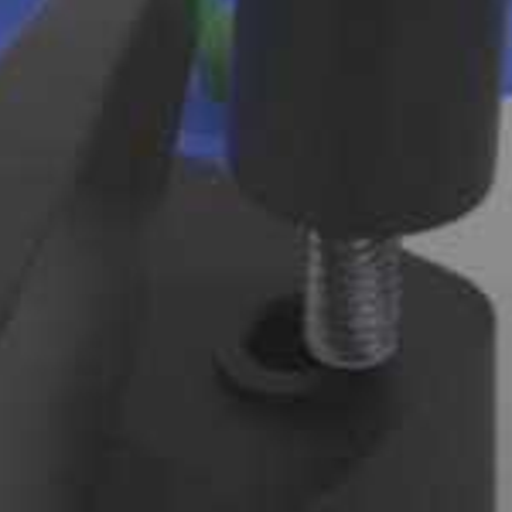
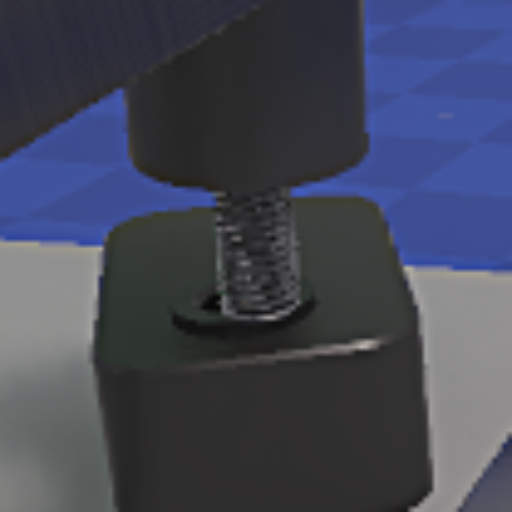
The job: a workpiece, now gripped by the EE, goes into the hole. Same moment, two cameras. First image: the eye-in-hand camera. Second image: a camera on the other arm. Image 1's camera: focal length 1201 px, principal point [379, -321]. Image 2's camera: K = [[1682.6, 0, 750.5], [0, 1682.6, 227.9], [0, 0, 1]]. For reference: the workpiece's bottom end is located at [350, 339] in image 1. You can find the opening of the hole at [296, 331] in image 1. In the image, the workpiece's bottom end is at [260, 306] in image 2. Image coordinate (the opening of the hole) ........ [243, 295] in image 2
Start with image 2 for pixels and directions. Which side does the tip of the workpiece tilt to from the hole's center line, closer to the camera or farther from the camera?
Farther
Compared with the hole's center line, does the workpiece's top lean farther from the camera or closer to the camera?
Closer
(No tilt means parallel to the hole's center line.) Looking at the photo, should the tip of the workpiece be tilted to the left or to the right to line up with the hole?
To the right.
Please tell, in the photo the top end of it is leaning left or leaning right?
right
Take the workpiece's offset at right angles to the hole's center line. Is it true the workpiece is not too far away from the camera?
Yes
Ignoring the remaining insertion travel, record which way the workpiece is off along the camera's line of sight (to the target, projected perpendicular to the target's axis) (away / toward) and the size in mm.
Toward, 6.0 mm
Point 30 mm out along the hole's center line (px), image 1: [288, 76]
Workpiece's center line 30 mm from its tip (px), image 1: [366, 80]
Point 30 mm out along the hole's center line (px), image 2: [216, 74]
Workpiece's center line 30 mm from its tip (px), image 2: [247, 84]
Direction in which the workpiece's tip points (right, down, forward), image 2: [-0.06, 0.92, 0.38]
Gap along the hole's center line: 0.5 mm
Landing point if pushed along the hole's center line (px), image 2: [260, 310]
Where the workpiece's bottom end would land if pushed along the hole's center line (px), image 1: [350, 343]
